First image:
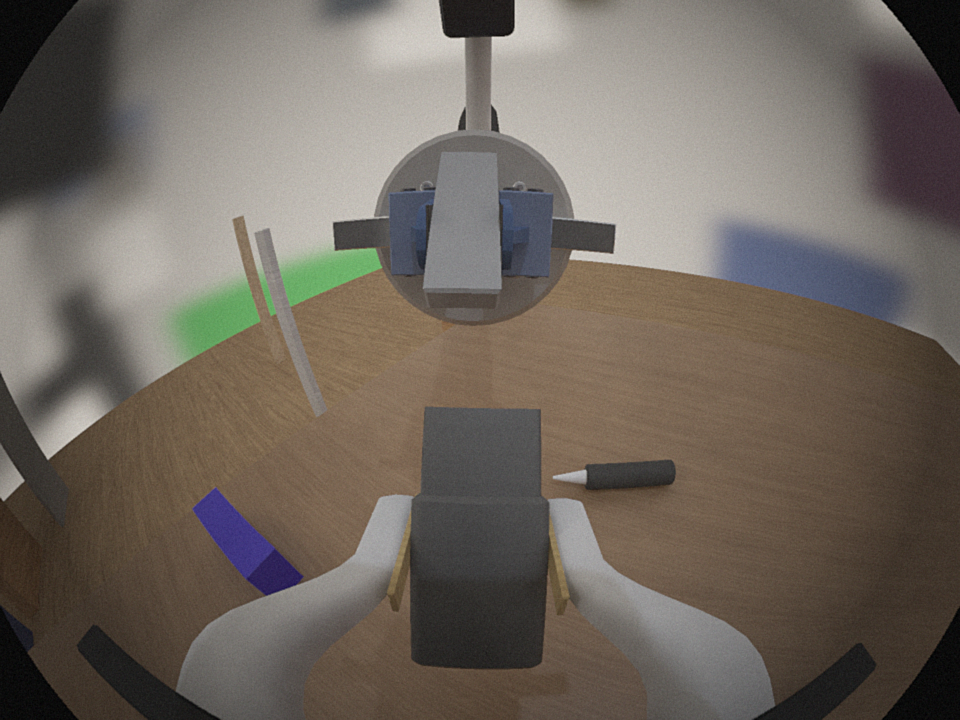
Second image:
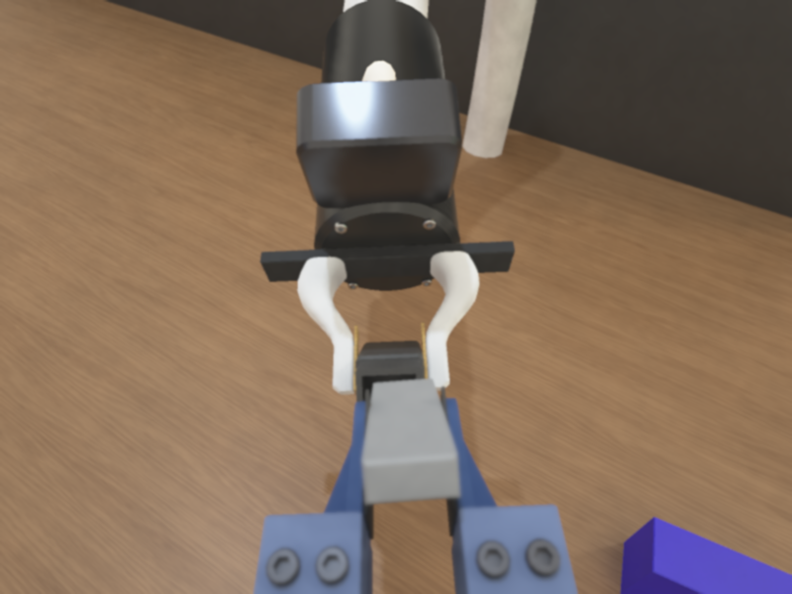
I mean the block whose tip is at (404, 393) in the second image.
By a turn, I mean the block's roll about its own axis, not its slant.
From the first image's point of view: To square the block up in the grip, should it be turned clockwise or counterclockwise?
counterclockwise
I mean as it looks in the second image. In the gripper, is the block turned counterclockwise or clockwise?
counterclockwise
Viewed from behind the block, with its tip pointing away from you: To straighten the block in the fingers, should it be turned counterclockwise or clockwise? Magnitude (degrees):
clockwise, 2.0°
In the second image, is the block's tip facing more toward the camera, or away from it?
away
